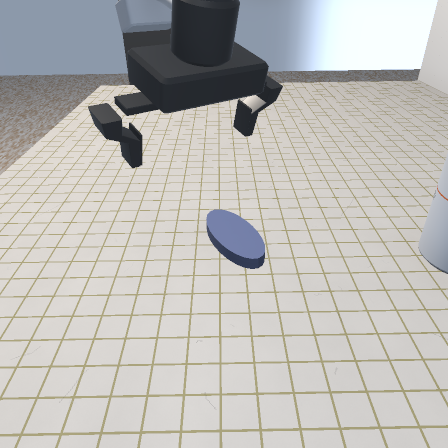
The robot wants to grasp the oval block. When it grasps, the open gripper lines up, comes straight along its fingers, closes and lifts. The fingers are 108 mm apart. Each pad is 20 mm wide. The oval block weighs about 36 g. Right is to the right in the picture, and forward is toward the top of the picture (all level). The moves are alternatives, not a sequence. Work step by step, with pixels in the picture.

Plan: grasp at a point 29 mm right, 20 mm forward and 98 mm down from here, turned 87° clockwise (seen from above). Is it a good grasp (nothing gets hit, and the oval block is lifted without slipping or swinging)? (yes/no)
Open fingertips: (196, 205) and (260, 246)
Their height above the table: 4 mm
Way in: a finger hits the oval block at (257, 249).
Answer: no

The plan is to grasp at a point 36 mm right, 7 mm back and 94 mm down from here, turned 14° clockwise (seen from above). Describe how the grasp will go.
Open fingertips: (181, 247) and (278, 223)
Their height above the table: 8 mm
Way in: clear.
The fingers overlap it by 6 mm from their tips.
Width at the pads: 43 mm
Once gripped, the pads press on it head-on.
Weight: about 36 g
Center of mass: (234, 236)
The pads can hold that.
Answer: It's held firmly, and lifts cleanly.

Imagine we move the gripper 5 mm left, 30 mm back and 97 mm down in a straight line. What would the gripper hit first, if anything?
Path of the gripper's tip: (192, 144) to (190, 251)
Height above the table: 103 mm to 5 mm
After 93 mm, a finger hits the oval block at (246, 227).
Answer: The oval block
